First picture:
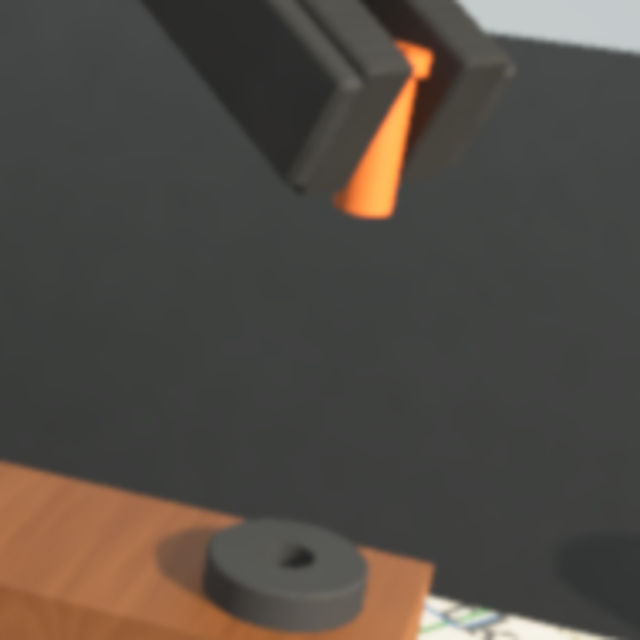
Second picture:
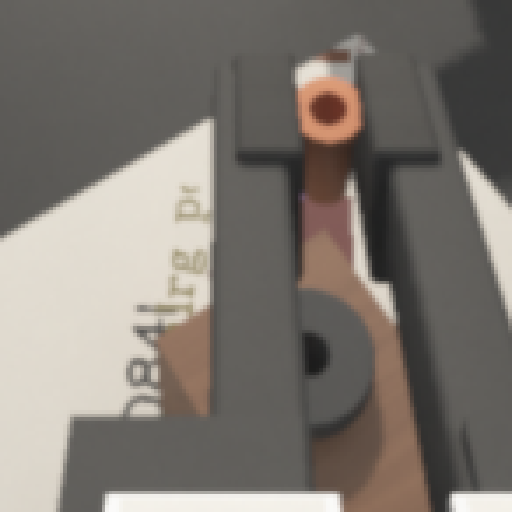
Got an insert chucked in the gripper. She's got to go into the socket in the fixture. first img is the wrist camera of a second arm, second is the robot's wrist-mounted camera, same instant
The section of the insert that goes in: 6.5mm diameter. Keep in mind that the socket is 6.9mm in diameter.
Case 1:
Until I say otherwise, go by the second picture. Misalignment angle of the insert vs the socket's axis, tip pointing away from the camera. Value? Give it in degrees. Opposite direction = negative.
1

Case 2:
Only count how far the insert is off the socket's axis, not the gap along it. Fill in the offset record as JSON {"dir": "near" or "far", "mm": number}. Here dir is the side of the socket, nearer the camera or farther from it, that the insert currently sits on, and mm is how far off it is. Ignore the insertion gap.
{"dir": "far", "mm": 3}

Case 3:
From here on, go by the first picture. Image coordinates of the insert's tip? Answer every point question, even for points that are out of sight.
(361, 207)

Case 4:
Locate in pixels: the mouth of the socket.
(288, 555)

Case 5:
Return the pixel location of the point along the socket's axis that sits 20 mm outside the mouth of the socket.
(311, 408)

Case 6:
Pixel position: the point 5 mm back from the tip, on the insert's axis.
(369, 162)

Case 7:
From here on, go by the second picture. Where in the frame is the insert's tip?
(324, 182)

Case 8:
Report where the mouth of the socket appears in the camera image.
(307, 353)

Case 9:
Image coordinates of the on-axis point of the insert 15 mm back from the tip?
(327, 119)

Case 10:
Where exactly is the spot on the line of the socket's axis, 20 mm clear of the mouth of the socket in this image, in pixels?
(314, 294)

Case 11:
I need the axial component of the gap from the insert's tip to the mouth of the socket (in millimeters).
46 mm

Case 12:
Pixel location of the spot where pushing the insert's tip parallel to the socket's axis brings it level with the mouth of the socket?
(308, 334)

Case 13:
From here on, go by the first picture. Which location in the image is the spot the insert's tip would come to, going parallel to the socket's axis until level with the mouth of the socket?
(302, 565)

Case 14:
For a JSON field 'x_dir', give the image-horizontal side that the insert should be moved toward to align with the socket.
left

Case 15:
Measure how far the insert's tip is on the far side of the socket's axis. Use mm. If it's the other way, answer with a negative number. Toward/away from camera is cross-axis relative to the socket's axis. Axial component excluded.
-2

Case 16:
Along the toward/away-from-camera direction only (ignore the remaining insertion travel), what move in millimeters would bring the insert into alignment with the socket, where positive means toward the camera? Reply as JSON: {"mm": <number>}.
{"mm": -2}
